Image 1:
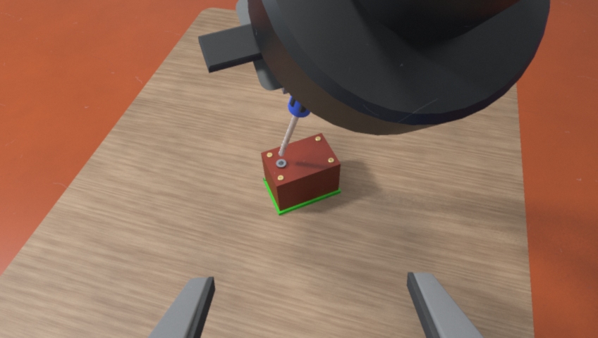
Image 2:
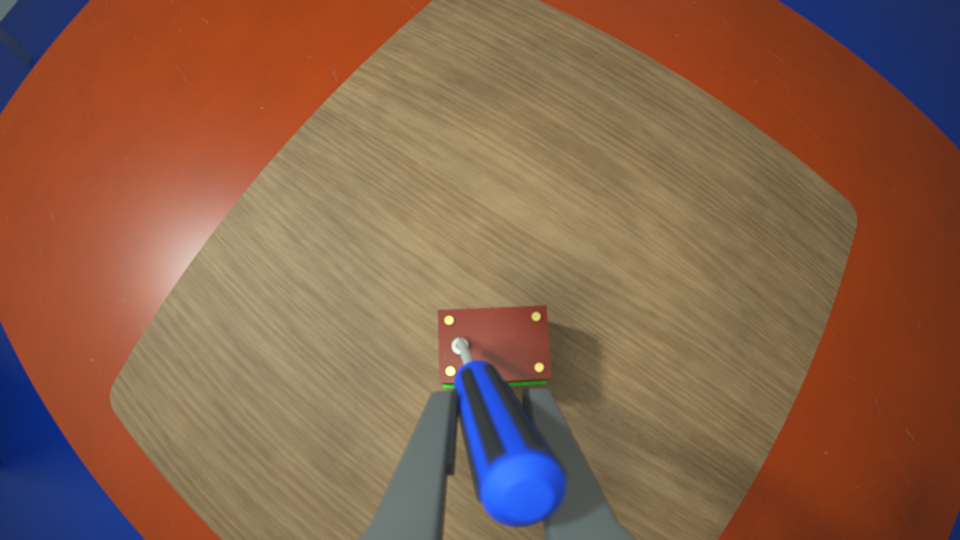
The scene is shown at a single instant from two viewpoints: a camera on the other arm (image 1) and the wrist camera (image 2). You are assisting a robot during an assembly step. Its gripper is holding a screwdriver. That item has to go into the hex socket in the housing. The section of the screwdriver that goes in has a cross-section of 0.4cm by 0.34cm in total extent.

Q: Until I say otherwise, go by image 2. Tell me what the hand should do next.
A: Tilt the screwdriver's tail end 8 degrees left and 18 degrees up in the image, pivoting on its bottom. Move the screwdriver 1 mm left and 1 mm down in the image. Then guide it straight in.
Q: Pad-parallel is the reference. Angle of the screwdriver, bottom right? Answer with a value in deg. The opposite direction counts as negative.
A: -8
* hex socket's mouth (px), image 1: (281, 163)
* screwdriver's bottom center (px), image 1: (281, 154)
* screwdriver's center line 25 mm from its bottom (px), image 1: (287, 138)
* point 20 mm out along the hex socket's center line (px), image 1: (279, 145)
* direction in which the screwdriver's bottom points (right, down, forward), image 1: [-0.21, 0.39, 0.90]
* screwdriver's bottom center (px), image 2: (460, 341)
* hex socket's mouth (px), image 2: (460, 345)
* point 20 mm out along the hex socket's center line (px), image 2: (456, 340)
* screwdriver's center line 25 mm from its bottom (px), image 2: (465, 353)
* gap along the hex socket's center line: 9 mm
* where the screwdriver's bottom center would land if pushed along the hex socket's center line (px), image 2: (461, 344)
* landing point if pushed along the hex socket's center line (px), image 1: (281, 162)
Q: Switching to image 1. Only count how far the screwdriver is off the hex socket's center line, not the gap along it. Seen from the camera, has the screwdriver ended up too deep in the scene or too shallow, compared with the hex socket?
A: Too deep
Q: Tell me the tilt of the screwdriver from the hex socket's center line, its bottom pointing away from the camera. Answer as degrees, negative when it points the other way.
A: +16
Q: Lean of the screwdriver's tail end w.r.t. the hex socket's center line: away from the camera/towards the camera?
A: towards
